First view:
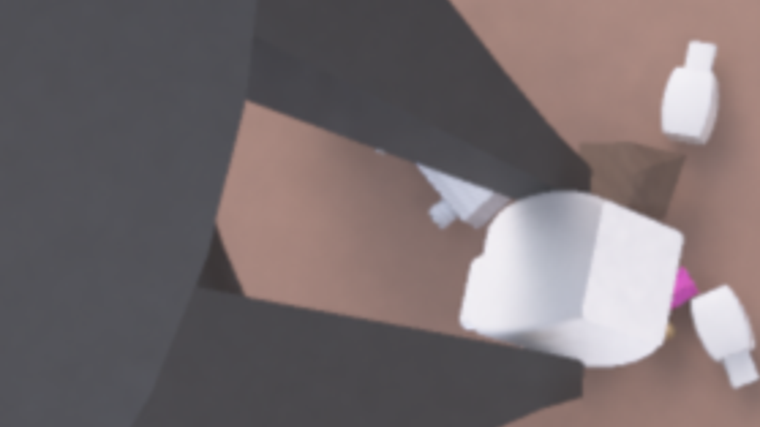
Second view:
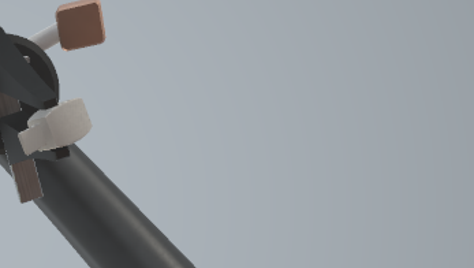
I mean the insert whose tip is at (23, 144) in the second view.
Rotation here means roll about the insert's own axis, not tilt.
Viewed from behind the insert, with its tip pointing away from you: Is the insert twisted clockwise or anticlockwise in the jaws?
Clockwise
